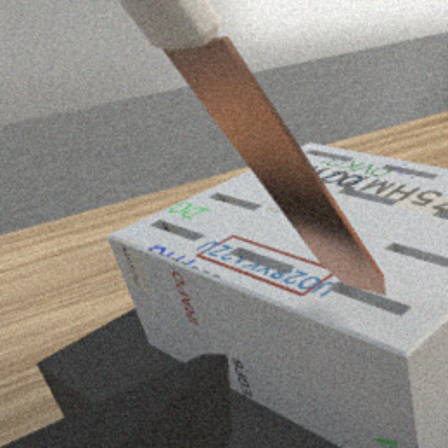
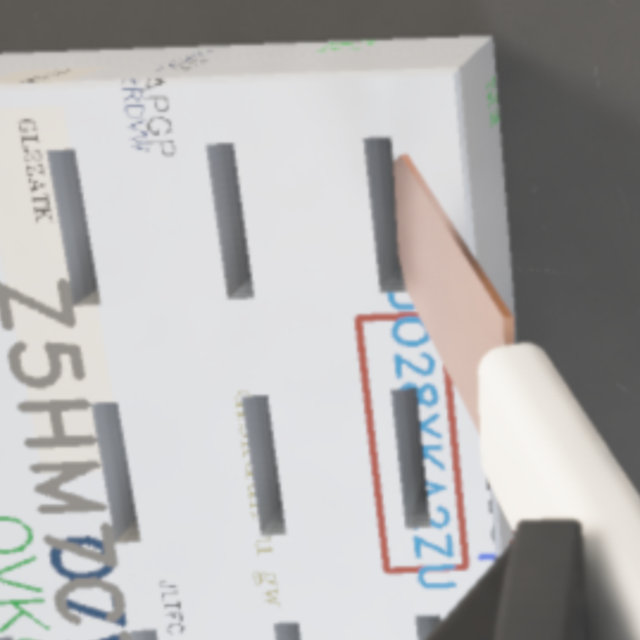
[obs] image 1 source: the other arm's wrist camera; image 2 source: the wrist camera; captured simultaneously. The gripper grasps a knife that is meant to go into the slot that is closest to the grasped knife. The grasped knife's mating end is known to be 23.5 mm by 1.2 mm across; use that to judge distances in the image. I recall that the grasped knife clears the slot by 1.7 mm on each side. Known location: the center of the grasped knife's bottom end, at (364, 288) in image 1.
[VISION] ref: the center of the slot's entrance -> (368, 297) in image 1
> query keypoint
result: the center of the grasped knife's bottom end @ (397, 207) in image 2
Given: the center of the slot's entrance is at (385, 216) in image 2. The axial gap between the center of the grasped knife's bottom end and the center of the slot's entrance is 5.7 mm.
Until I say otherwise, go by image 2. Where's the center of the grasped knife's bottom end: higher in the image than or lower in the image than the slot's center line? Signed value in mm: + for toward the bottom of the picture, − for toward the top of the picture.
-2.7
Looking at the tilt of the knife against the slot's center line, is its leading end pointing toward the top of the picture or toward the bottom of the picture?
up
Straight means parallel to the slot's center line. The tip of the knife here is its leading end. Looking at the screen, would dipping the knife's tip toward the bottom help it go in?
Yes
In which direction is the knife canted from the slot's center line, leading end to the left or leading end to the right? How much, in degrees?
left, 19.9 deg
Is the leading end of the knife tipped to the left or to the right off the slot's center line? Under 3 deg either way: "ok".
left
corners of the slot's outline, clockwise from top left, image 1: (326, 289), (338, 281), (412, 306), (401, 316)
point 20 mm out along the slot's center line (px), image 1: (357, 234)
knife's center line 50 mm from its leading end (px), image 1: (259, 137)
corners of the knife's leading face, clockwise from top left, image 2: (393, 162), (397, 162), (402, 252), (398, 252)
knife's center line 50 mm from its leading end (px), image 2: (467, 330)
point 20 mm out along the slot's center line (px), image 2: (361, 245)
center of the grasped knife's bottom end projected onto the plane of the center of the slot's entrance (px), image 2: (403, 200)
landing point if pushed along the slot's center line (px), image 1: (367, 306)
